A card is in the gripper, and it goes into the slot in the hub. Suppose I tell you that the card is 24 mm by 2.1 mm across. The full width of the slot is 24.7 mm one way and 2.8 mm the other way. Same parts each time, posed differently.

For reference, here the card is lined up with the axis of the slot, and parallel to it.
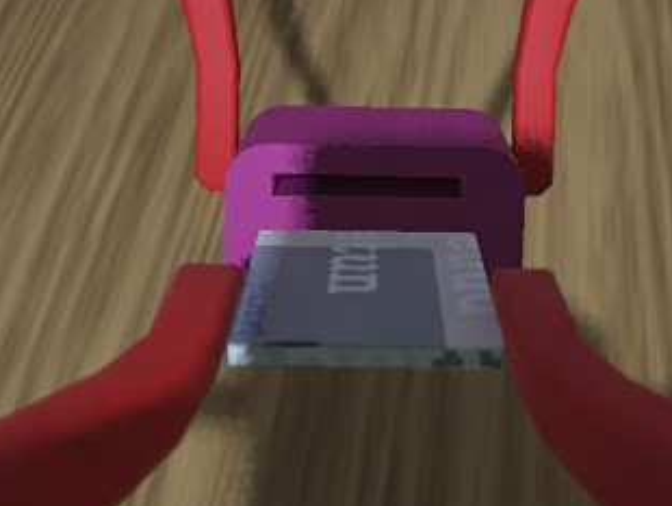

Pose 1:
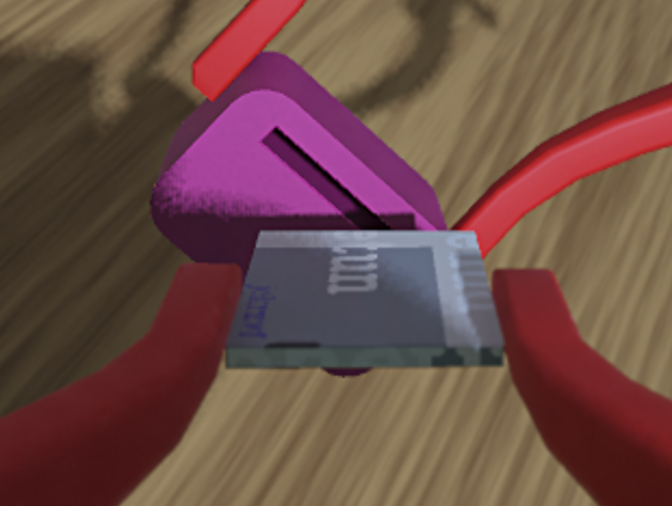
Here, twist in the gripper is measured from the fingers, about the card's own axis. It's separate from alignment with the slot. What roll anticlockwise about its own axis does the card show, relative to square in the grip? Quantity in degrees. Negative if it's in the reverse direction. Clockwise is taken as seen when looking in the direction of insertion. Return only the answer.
1

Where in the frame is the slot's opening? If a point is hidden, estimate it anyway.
[337, 196]

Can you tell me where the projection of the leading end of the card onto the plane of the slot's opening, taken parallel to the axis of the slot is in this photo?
[357, 173]

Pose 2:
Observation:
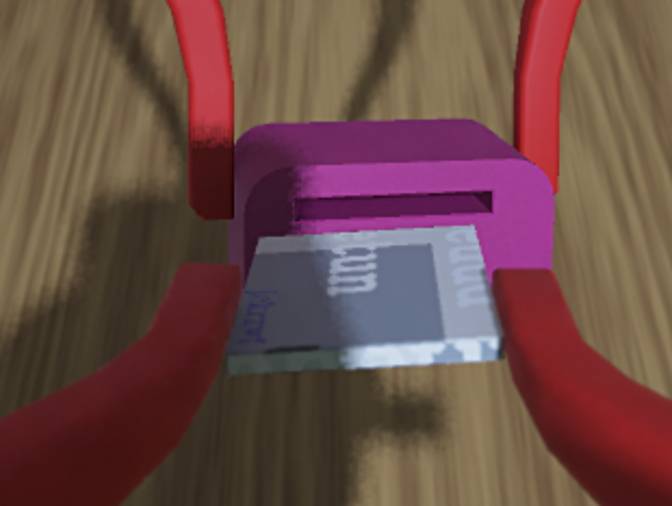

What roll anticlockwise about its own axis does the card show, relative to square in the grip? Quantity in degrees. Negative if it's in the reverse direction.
4

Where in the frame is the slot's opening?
[396, 206]

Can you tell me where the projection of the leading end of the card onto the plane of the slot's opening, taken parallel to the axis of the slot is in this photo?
[348, 208]

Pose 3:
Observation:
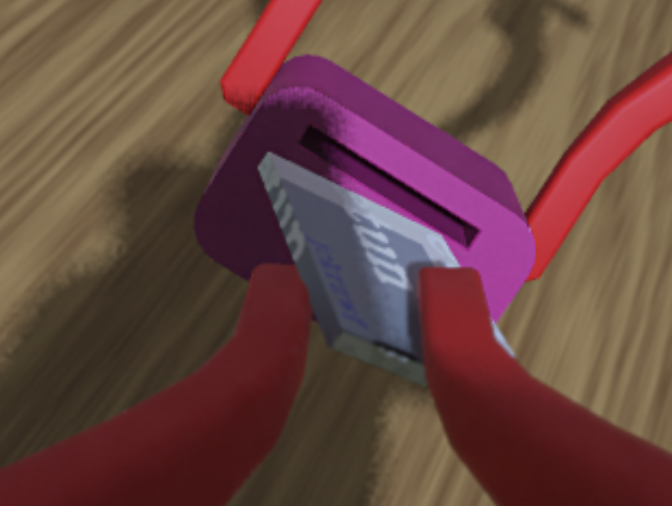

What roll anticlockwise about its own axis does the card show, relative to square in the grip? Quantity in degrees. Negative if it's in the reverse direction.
-34

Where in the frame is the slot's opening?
[389, 188]

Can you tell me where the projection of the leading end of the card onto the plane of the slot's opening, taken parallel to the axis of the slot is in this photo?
[354, 170]

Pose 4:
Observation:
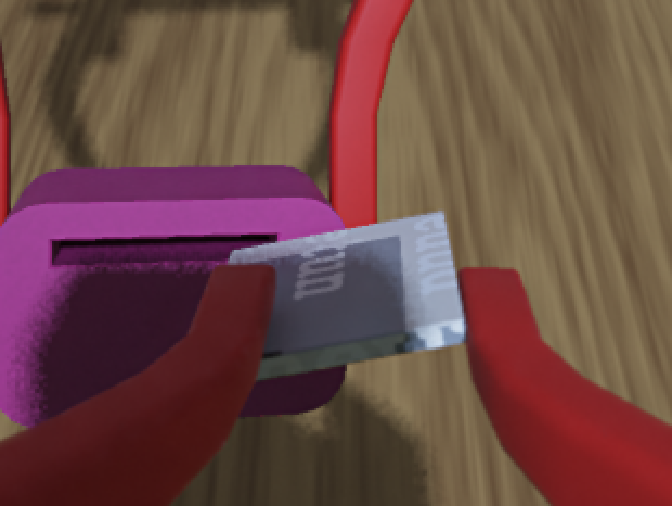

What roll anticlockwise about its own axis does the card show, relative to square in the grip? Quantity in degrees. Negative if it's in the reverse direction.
12

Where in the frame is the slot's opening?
[166, 250]

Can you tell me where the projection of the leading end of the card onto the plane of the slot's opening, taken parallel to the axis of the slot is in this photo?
[336, 234]

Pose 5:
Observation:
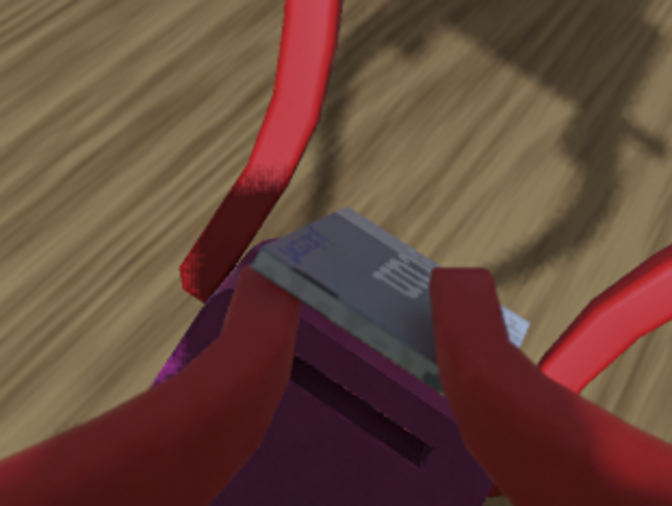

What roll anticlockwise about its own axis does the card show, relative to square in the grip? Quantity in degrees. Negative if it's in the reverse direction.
-30

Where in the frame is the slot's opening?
[336, 398]

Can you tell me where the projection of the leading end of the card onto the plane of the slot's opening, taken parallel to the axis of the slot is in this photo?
[433, 266]

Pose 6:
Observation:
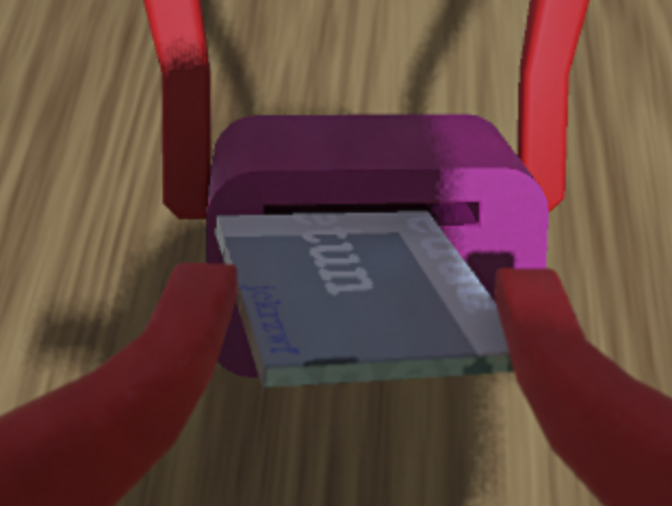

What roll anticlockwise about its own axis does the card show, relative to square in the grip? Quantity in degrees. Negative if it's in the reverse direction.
-4

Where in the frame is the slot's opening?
[372, 216]

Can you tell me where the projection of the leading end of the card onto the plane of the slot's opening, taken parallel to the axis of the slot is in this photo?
[322, 215]

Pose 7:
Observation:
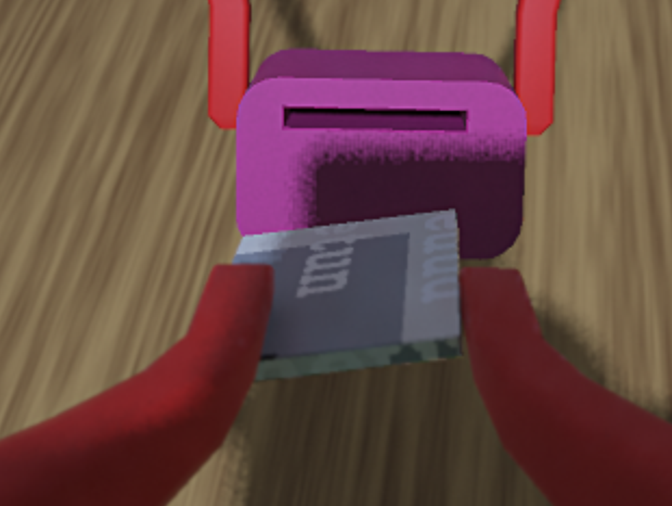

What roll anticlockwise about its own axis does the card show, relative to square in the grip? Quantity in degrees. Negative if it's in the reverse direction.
10

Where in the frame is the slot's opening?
[375, 119]

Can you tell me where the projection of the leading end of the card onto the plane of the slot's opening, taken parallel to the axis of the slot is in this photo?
[354, 166]
